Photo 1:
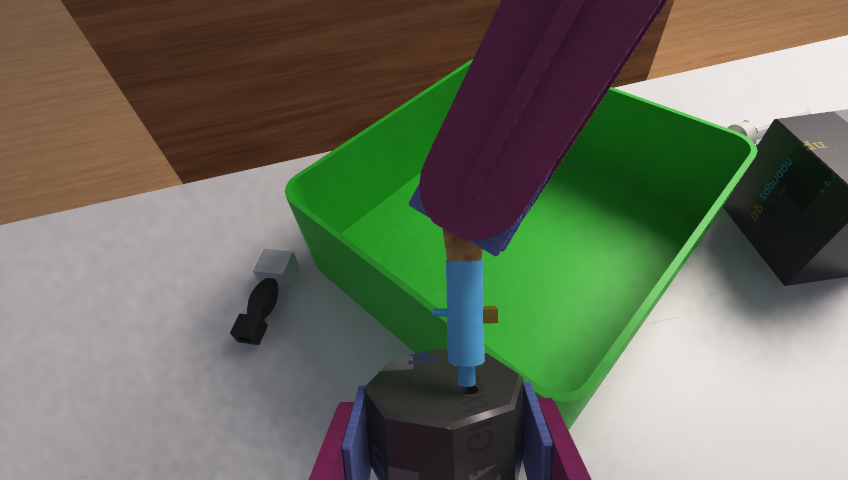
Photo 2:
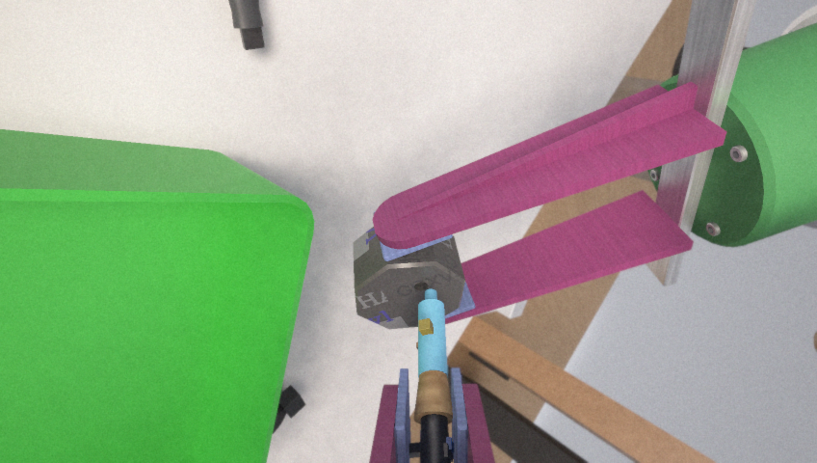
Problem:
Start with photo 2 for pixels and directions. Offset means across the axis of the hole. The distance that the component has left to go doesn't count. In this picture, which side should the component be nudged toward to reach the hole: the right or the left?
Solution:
It should be nudged toward the left.

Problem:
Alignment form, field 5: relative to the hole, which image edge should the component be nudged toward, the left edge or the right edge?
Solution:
Left edge

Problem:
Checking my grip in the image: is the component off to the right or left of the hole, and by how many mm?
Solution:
Right, 3 mm

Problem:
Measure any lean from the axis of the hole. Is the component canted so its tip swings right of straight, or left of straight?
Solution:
Right

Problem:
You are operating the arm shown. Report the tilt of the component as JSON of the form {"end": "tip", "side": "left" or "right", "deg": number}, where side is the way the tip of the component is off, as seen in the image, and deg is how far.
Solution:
{"end": "tip", "side": "right", "deg": 7}
